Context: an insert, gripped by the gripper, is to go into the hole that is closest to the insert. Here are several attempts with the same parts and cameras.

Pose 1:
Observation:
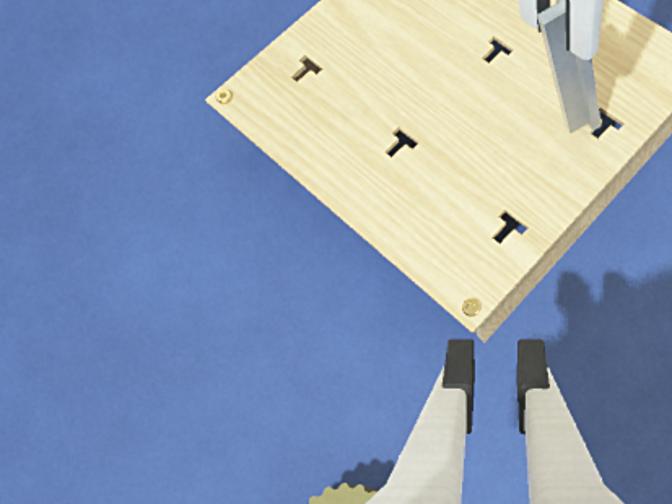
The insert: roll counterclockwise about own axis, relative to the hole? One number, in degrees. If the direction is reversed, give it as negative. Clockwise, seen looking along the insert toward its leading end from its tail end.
-20.1

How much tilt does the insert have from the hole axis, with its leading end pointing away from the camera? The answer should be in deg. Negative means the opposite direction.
+7.2

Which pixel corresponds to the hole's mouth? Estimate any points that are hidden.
(603, 125)

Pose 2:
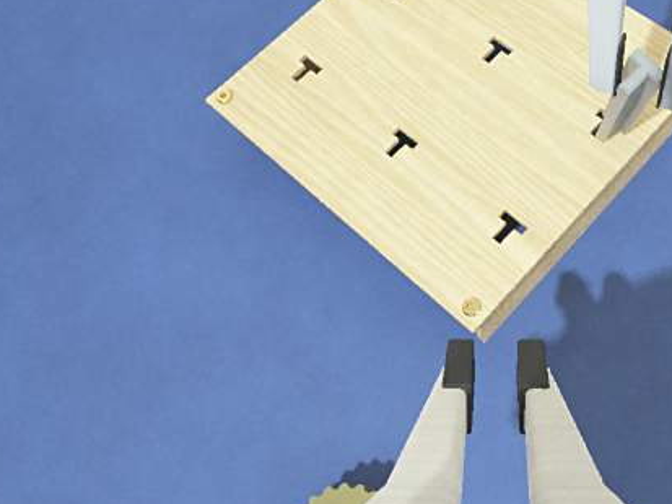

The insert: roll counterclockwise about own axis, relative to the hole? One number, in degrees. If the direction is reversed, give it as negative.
-4.0

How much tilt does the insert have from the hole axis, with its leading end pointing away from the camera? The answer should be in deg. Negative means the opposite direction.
+19.8

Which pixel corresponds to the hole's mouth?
(603, 125)

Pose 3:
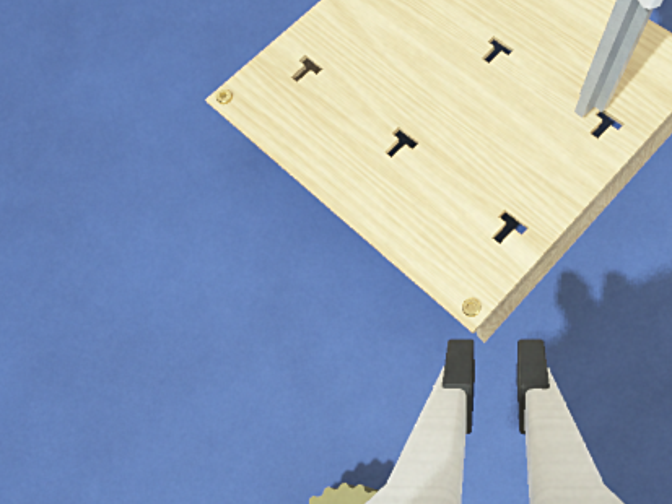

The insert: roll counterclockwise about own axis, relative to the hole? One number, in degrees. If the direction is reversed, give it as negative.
-0.4

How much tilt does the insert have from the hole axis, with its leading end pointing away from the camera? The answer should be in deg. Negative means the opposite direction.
-2.7

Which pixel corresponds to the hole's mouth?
(603, 125)

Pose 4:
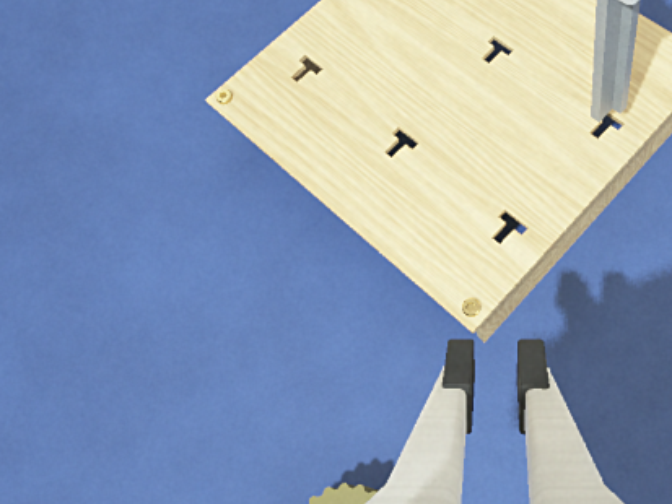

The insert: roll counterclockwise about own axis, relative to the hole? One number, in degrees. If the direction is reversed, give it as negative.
0.0

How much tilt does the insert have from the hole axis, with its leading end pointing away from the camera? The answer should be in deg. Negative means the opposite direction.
-0.1

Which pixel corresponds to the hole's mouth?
(603, 125)
